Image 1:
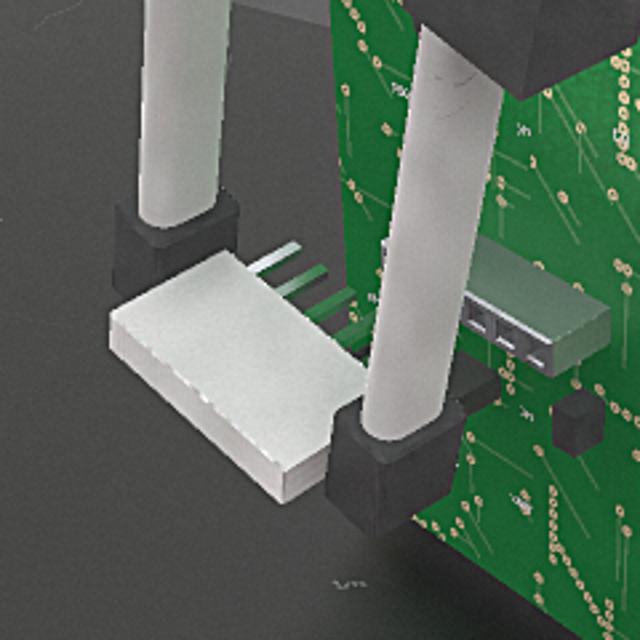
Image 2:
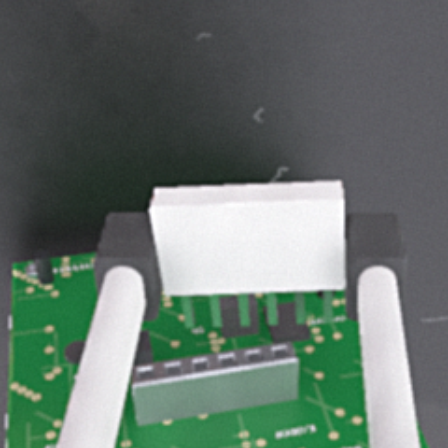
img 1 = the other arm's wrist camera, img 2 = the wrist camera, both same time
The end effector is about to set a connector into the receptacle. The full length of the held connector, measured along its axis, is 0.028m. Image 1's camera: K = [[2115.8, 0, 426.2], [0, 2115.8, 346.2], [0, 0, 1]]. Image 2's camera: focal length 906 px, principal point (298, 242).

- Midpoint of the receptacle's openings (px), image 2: (214, 362)
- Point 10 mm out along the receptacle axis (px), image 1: (401, 342)
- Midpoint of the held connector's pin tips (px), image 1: (365, 305)
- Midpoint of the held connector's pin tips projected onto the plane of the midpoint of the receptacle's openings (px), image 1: (414, 279)
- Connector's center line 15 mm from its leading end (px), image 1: (275, 358)

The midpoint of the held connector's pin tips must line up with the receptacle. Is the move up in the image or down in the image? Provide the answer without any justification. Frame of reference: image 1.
Down

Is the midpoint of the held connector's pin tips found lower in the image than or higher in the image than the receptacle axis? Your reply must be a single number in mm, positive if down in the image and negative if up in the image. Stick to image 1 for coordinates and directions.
-6.1
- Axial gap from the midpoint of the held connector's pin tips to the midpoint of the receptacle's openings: 8.2 mm

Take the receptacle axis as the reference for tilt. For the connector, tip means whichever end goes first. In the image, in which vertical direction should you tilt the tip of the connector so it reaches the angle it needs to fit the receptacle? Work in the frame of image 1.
Down

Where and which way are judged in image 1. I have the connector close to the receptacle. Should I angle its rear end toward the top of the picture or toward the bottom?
Top

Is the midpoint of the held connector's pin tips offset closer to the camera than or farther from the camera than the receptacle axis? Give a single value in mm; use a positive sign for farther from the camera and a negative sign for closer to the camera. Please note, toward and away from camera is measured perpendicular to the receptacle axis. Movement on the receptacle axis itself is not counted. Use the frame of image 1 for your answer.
+6.3

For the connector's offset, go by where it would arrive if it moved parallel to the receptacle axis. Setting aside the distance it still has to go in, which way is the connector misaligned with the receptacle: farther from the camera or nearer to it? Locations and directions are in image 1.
Farther
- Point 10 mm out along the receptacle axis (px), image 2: (211, 321)
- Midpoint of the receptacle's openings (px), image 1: (462, 308)

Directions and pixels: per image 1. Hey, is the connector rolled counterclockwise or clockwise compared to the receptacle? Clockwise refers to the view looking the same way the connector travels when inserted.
Clockwise

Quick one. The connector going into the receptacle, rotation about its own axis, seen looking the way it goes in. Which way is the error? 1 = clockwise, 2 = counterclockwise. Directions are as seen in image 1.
1
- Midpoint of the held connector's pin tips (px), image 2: (259, 322)
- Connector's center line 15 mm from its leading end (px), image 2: (253, 256)
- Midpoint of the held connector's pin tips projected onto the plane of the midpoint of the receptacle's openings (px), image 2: (260, 355)

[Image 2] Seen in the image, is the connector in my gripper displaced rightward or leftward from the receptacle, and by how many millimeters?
Rightward, 8.8 mm

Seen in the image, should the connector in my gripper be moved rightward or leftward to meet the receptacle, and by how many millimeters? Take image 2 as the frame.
Leftward, 8.8 mm
